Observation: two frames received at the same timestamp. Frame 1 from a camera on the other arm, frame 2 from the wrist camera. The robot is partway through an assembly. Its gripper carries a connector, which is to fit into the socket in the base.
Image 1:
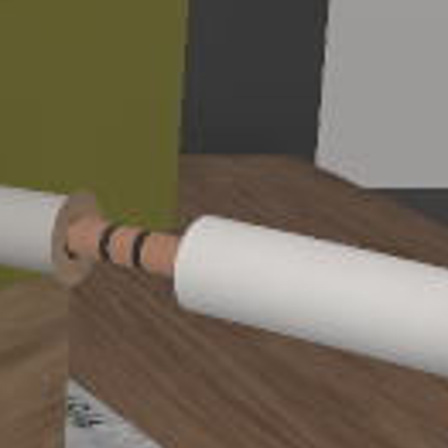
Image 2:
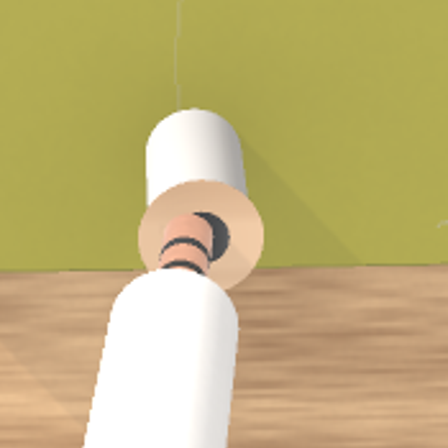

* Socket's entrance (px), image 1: (76,237)
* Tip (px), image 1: (73,234)
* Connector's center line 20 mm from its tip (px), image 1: (259,276)
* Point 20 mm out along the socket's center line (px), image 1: (272,272)
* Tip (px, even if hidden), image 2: (189,233)
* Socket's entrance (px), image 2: (200,238)
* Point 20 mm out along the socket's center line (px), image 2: (212,372)
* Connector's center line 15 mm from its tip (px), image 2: (173,334)
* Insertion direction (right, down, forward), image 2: [-0.01, -0.56, 0.83]
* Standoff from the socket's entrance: 0.2 mm
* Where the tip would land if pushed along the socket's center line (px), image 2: (188,231)
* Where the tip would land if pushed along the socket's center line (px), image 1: (71,233)

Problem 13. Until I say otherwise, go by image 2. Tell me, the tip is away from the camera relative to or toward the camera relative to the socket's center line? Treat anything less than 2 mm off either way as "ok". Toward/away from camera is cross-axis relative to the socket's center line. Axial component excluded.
ok

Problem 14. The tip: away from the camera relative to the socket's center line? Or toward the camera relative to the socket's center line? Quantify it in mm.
0.6 mm toward

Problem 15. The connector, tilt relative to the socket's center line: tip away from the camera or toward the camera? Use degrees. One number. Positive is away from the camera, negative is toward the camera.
-1

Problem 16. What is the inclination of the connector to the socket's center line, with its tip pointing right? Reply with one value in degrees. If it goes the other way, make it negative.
6

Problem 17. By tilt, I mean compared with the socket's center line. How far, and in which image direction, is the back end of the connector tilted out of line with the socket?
6° to the left

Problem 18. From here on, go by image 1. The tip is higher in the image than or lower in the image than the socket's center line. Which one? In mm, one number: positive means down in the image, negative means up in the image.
-0.3

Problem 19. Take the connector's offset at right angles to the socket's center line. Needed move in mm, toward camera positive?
-1.0 mm

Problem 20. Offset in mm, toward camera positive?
1.0 mm

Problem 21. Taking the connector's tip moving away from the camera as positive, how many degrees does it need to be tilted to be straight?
-5°

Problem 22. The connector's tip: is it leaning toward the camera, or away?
away
